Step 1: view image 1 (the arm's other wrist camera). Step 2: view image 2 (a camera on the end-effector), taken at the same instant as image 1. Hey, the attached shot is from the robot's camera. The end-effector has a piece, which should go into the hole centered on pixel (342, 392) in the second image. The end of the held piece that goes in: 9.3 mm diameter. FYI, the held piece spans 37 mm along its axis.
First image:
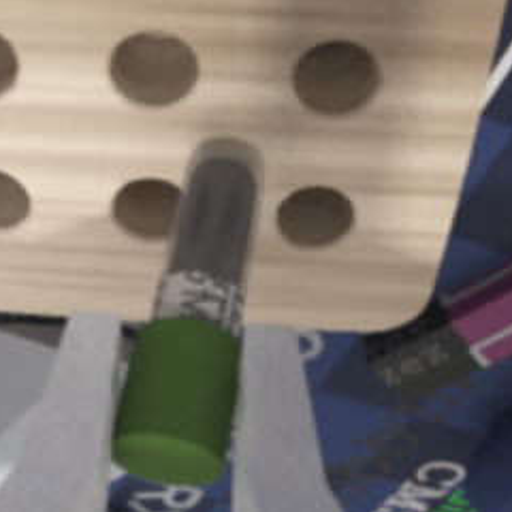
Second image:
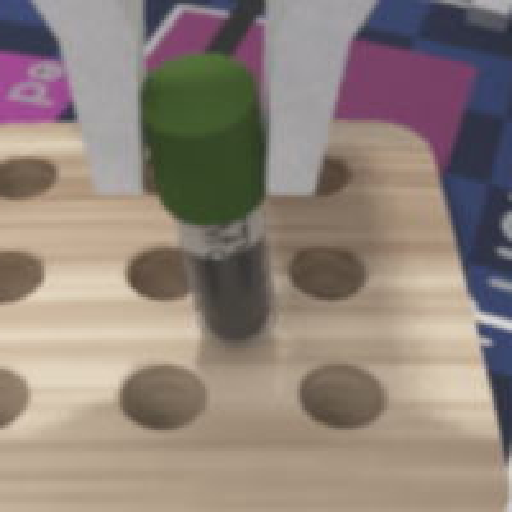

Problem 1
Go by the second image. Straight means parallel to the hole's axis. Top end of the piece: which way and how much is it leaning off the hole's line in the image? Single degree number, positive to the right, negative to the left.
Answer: -6.1°
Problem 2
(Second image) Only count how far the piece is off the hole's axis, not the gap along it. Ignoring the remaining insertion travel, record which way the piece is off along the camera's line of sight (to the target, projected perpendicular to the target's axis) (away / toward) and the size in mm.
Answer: Away, 7.4 mm
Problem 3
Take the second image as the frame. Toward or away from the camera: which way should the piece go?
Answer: Toward the camera
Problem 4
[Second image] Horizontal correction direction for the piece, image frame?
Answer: right
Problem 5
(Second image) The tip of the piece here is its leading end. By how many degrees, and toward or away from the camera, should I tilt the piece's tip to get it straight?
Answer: 10.3 degrees, toward the camera.
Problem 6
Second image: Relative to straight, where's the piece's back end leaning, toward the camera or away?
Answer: It's leaning toward the camera.
